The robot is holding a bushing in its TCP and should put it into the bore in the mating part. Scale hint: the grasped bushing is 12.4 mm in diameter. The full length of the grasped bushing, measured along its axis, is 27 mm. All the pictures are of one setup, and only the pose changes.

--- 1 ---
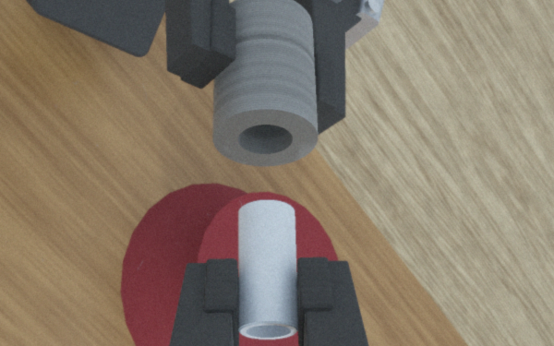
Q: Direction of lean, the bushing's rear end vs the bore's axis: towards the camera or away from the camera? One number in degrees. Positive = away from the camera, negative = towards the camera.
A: 0.0
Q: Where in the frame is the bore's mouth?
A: (265, 139)
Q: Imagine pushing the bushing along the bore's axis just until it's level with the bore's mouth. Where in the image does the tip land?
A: (265, 139)
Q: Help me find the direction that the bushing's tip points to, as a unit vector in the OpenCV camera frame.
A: [-0.02, -0.93, 0.37]
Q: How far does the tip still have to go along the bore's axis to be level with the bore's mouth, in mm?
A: 18.8 mm

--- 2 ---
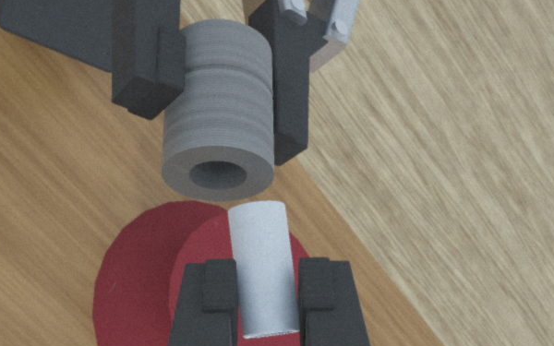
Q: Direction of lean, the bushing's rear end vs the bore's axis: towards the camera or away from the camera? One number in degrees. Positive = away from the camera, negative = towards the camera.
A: 12.8
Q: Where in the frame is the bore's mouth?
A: (218, 175)
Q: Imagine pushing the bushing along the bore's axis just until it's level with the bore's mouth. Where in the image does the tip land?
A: (256, 180)
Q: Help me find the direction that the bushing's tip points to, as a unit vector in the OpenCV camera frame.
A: [-0.13, -0.98, 0.15]
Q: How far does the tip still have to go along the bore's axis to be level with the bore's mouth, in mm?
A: 6.9 mm

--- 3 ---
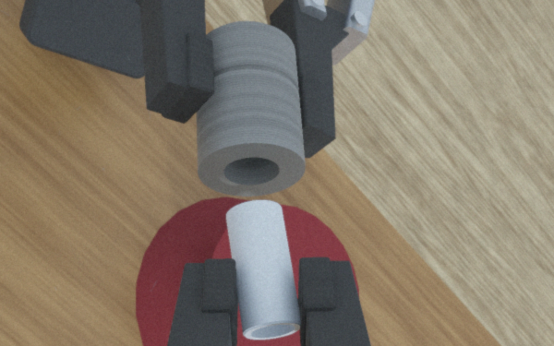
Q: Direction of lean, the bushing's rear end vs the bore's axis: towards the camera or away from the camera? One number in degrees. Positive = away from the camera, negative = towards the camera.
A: 0.9
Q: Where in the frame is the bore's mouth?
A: (251, 171)
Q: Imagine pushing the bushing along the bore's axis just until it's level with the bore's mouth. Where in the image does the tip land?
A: (251, 171)
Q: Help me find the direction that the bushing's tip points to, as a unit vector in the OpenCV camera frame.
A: [-0.15, -0.93, 0.34]
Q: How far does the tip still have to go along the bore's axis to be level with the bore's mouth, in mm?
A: 10.4 mm

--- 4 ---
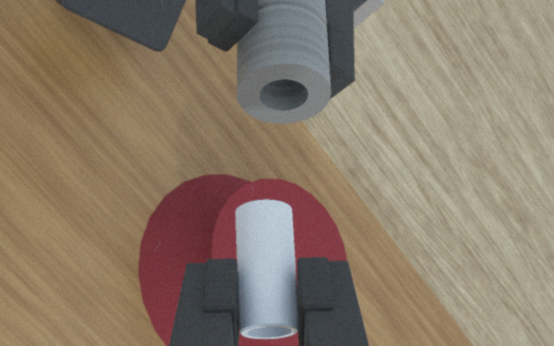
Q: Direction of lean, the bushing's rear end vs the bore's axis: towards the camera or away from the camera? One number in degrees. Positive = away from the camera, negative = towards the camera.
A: 5.2
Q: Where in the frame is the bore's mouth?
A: (283, 95)
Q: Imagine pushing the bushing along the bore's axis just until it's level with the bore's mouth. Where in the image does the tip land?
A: (261, 67)
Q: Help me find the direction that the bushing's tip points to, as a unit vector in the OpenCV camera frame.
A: [-0.05, -0.94, 0.32]
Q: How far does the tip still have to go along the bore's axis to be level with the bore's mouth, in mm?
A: 39.8 mm

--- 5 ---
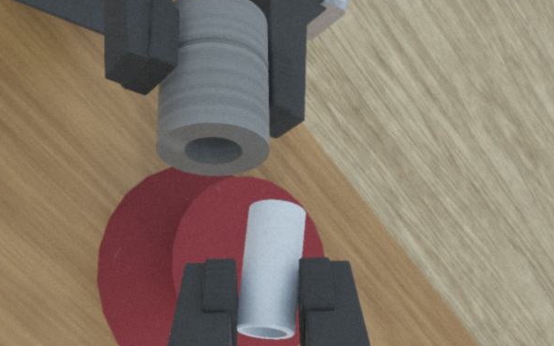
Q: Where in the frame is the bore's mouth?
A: (213, 151)
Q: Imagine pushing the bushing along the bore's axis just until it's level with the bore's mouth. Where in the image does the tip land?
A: (276, 164)
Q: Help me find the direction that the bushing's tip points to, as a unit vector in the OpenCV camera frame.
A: [0.10, -0.95, 0.31]
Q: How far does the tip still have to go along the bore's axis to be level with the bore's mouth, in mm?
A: 11.5 mm

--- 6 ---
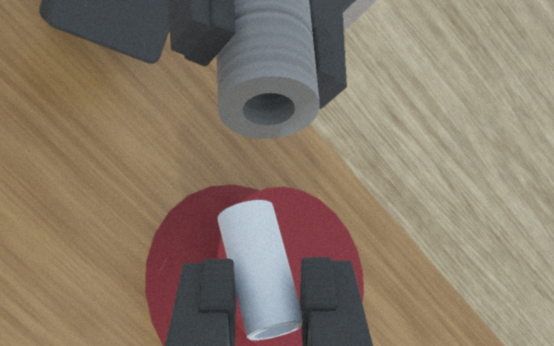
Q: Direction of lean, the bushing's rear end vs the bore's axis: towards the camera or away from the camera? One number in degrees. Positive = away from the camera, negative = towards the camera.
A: 7.5
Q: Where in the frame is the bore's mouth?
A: (268, 109)
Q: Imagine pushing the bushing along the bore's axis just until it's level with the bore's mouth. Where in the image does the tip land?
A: (240, 104)
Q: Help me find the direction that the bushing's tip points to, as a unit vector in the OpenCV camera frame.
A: [-0.25, -0.93, 0.27]
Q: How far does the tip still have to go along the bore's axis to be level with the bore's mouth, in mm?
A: 29.0 mm

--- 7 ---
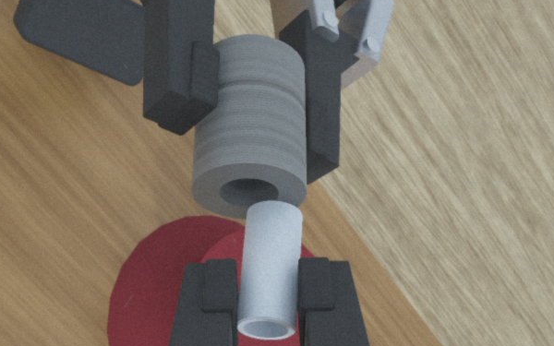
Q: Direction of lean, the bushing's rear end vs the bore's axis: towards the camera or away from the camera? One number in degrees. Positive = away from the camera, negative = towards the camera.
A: -3.5
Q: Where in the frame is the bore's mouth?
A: (249, 193)
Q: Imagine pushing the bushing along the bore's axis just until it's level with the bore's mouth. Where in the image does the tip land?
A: (274, 212)
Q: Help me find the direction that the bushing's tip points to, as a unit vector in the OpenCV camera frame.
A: [0.07, -0.89, 0.45]
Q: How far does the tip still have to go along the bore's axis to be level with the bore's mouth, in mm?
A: 0.7 mm

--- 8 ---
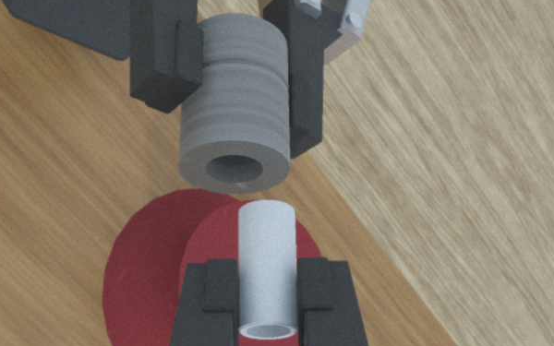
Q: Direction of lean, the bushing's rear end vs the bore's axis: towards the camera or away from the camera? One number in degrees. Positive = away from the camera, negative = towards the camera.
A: -1.3
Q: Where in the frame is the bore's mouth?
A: (234, 169)
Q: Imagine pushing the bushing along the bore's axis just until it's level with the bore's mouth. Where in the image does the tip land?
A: (266, 179)
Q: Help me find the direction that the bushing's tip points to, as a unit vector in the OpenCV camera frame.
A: [-0.02, -0.93, 0.37]
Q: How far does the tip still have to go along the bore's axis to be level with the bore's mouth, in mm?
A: 8.4 mm
